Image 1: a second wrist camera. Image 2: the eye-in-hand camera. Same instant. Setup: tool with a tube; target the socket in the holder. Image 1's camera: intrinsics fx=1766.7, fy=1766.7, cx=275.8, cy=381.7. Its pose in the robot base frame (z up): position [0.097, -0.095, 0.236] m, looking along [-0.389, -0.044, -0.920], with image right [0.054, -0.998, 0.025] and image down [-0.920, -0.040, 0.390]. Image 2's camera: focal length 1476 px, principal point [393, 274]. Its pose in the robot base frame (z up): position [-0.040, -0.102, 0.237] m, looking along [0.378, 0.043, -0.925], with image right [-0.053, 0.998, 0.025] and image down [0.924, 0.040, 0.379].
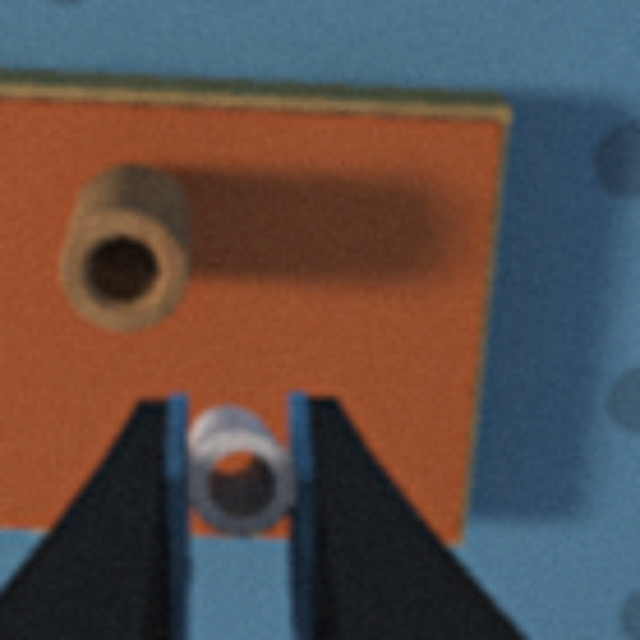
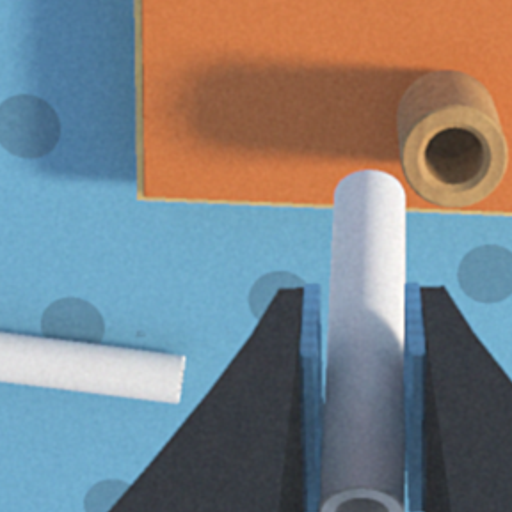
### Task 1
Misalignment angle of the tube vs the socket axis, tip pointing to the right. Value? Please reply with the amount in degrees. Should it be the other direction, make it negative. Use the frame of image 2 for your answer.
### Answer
4
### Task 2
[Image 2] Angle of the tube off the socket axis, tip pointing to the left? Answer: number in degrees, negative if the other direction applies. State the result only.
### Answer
-4
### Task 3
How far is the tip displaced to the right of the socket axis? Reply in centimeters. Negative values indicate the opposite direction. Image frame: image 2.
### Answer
-1.2
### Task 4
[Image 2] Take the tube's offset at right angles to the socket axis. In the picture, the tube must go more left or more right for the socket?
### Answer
More right
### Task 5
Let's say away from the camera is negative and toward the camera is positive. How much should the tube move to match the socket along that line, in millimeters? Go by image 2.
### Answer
-8 mm
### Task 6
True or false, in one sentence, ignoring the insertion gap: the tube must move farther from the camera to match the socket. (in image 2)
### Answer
True, it must move farther from the camera.
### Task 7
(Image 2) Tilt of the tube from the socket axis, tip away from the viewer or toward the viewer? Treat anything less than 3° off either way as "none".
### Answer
Toward
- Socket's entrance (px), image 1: [124, 272]
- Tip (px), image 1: [228, 446]
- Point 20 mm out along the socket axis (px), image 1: [114, 332]
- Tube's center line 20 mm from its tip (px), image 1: [233, 459]
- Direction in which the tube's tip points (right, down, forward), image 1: [-0.05, -0.03, 1.00]
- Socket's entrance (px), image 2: [454, 158]
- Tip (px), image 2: [369, 197]
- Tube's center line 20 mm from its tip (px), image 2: [366, 315]
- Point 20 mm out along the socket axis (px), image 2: [463, 204]
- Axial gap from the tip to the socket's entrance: 3.6 cm
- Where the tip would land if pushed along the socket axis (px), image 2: [366, 114]
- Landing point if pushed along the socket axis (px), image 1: [228, 322]
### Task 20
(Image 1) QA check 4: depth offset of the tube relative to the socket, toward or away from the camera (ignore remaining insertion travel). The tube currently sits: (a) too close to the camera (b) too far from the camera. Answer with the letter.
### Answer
b
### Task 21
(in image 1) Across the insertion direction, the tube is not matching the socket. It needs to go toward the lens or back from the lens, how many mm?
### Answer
Toward the lens, 5 mm.
